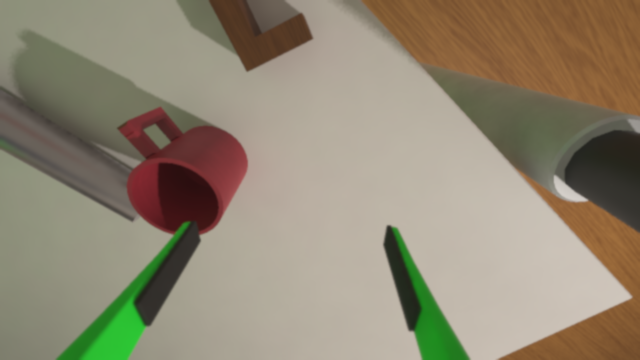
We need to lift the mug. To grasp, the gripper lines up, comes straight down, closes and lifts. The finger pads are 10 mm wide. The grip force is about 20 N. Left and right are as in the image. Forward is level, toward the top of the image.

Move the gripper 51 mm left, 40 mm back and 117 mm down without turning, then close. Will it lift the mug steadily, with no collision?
Yes

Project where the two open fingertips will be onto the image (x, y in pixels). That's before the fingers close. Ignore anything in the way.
[207, 177] and [291, 179]
